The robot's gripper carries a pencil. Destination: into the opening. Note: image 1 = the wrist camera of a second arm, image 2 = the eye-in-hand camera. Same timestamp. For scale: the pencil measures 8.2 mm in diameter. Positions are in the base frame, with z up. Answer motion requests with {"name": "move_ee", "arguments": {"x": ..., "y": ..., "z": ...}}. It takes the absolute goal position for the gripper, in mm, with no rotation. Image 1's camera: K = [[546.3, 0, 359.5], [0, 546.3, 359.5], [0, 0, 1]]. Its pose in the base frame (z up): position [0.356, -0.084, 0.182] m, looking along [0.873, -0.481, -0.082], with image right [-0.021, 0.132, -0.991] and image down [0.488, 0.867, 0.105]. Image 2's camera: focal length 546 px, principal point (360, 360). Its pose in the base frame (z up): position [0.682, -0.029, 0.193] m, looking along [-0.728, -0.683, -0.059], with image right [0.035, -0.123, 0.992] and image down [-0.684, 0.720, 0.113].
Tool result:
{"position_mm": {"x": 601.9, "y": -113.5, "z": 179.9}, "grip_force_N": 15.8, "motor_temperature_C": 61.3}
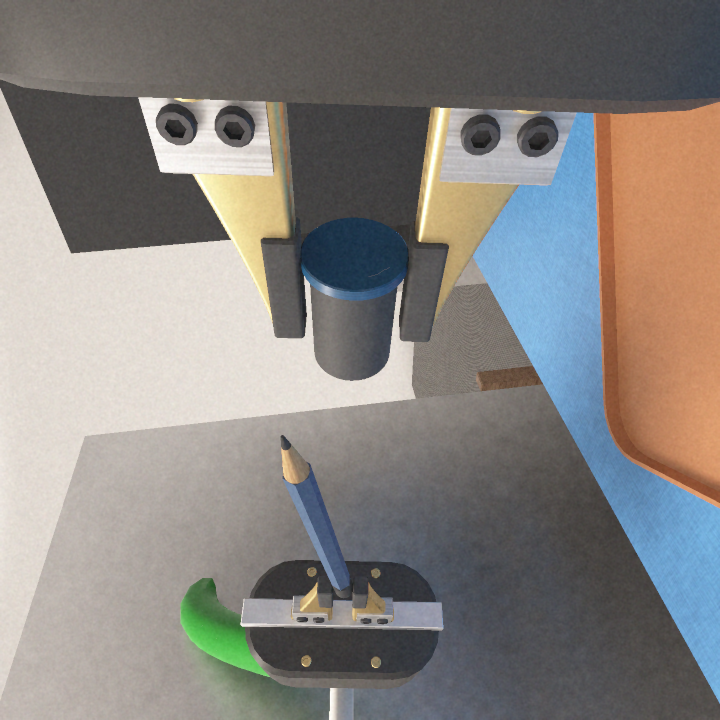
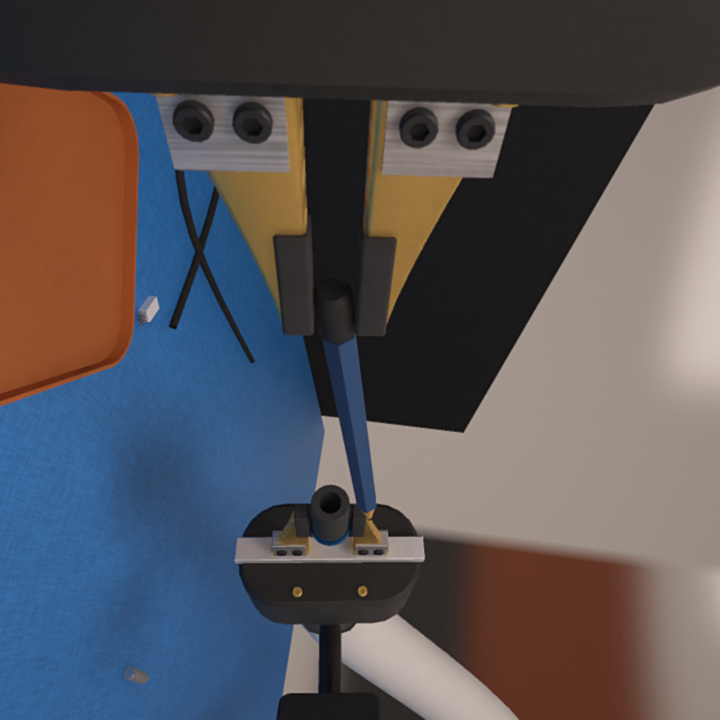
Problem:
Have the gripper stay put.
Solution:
{"name": "move_ee", "arguments": {"x": 601.9, "y": -113.5, "z": 179.9}}
